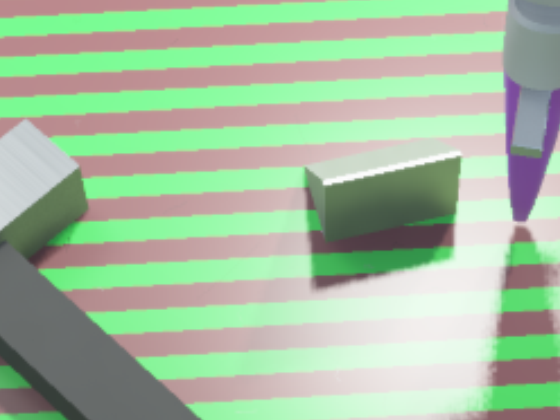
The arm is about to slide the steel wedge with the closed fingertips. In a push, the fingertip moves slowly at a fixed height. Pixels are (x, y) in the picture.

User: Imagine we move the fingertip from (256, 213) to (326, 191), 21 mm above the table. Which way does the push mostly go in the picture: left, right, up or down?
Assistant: right

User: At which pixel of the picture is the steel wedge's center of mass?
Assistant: (383, 181)

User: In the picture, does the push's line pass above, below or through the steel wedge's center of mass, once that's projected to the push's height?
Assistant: Through it

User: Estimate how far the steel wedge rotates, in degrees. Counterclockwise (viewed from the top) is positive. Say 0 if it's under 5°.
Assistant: 0
